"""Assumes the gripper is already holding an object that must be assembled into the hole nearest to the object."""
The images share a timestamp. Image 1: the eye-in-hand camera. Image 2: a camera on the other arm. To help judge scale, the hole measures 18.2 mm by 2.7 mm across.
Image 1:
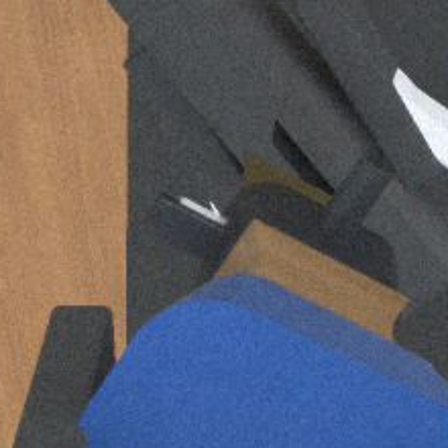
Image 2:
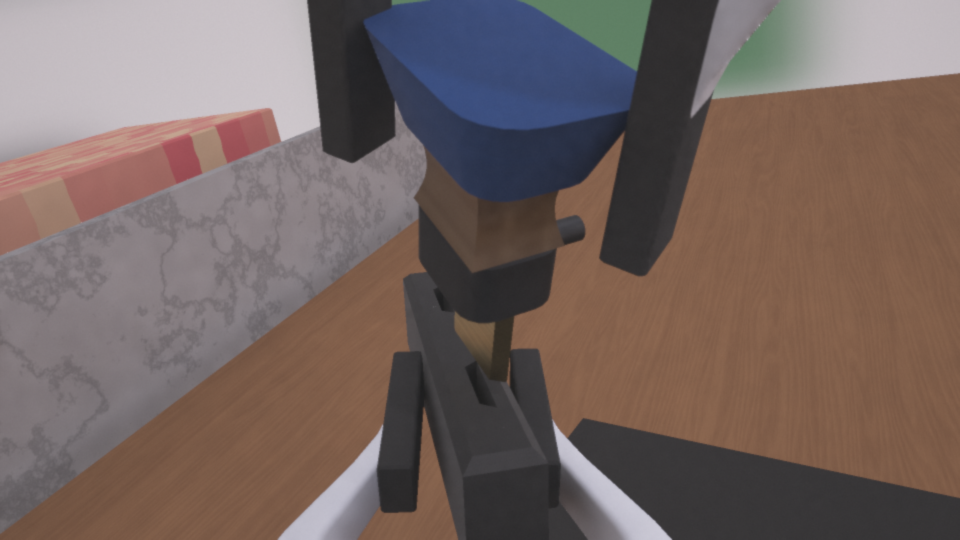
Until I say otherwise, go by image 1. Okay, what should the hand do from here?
Swing the object's back end 13.7° left and 14.8° up in the image, pivoting on its leading end. Roll it 16.0° clockwise, as seen from its back end. Then slide it straight in.
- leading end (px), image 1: (298, 187)
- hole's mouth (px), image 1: (311, 175)
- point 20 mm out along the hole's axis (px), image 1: (271, 212)
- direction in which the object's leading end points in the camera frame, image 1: [-0.04, -0.45, 0.89]
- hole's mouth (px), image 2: (478, 383)
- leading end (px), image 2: (477, 352)
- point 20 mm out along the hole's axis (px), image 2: (474, 281)
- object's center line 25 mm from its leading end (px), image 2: (484, 241)
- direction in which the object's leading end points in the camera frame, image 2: [-0.05, 0.77, 0.63]
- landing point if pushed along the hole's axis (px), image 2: (478, 383)
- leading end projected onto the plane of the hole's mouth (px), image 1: (310, 176)
